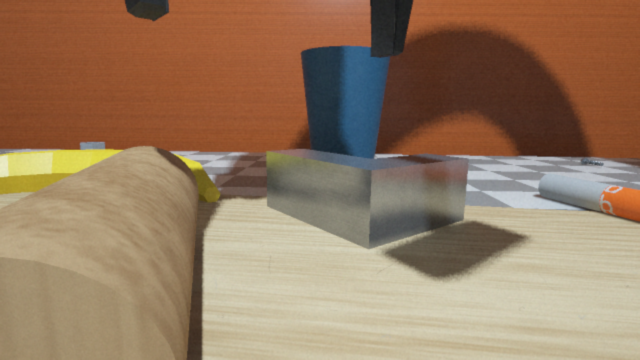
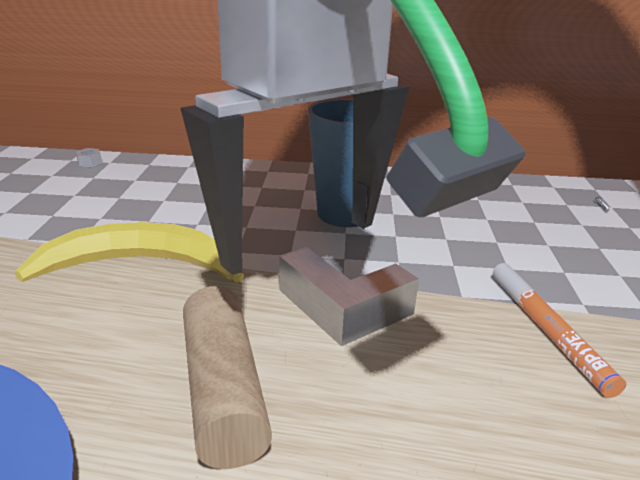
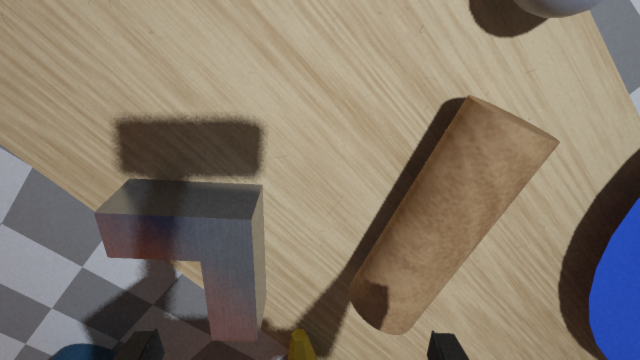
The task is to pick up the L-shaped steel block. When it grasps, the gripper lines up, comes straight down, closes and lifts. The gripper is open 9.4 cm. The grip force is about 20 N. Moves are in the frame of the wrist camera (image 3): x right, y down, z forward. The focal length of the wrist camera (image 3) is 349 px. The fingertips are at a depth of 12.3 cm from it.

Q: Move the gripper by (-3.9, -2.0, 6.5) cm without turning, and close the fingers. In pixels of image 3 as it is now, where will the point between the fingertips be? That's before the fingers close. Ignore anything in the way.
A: (230, 249)

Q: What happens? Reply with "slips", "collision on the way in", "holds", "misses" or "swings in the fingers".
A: holds
